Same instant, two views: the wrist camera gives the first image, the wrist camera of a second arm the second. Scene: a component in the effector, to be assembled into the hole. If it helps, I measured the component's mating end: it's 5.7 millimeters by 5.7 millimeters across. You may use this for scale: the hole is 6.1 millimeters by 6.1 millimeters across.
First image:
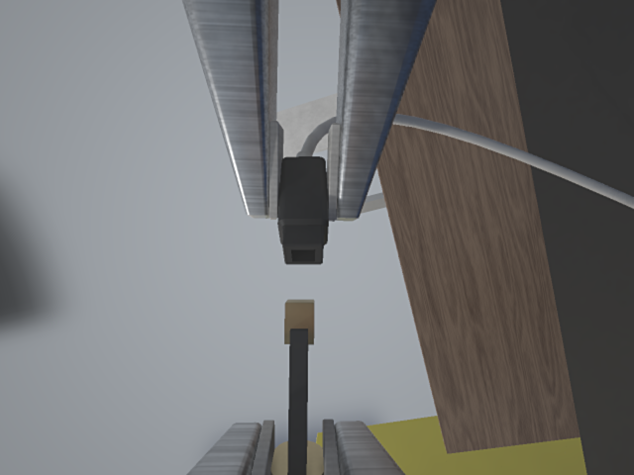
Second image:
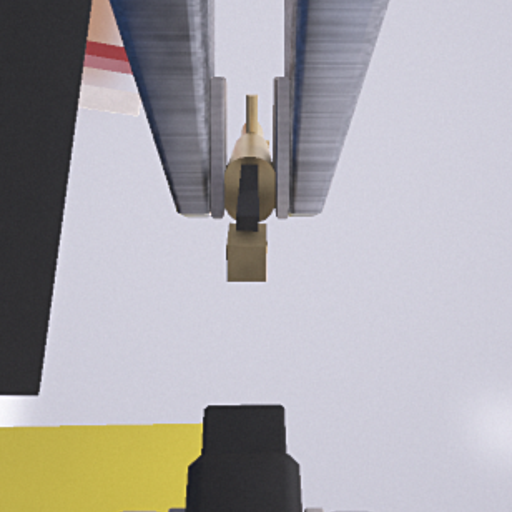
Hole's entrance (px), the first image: [303, 255]
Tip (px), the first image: [300, 300]
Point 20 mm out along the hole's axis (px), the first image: [303, 333]
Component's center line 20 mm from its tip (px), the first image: [298, 404]
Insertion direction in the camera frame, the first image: [-0.01, -0.82, 0.57]
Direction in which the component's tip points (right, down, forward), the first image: [0.01, -0.99, 0.11]
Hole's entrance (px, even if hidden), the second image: [244, 418]
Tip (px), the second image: [246, 264]
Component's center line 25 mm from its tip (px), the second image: [249, 200]
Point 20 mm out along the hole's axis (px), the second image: [244, 286]
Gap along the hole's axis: 17 mm
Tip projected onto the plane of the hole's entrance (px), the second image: [246, 385]
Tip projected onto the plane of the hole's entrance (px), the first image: [301, 231]

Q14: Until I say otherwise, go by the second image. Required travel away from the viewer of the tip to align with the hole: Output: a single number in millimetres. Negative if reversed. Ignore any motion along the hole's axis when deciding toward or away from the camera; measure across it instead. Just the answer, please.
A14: 11

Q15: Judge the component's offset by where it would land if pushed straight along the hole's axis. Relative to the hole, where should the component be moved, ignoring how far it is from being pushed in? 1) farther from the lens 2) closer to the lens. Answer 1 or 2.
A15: 1

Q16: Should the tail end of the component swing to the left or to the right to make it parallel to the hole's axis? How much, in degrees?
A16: 1° left

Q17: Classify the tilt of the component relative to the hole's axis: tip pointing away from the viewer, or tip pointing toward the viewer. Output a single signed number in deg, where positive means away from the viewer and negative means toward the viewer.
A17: -29

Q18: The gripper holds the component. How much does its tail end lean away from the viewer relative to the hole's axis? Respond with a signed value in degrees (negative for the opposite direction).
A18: 29

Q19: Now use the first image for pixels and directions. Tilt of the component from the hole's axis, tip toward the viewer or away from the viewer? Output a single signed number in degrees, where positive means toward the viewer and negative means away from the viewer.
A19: 29
